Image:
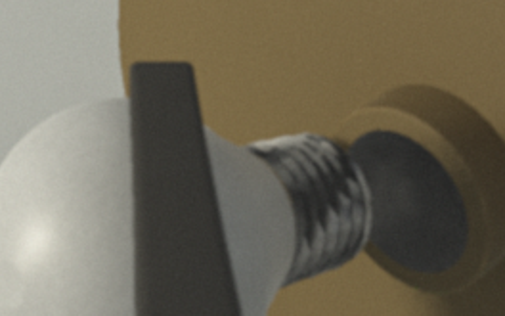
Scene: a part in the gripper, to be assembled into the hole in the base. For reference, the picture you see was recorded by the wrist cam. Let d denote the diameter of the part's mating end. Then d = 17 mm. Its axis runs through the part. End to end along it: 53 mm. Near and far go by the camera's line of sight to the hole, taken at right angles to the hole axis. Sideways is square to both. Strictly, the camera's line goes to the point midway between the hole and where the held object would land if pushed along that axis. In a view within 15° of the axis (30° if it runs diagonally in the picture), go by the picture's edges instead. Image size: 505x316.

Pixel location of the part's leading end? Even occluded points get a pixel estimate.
(321, 198)

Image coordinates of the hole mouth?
(403, 200)

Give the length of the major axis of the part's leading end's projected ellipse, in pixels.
128

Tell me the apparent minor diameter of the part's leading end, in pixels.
93

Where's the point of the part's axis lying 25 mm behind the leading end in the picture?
(194, 233)

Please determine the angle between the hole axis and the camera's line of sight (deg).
45

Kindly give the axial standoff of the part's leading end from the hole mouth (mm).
3

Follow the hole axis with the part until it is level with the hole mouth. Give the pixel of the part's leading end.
(336, 188)

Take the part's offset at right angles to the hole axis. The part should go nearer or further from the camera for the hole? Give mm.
Nearer, 9 mm.

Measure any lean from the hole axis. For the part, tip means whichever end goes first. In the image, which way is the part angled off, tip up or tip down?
Tip down

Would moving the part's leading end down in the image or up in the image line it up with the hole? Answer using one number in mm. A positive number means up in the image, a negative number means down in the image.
-6

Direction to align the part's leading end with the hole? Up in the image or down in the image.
Down

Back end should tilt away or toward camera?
away
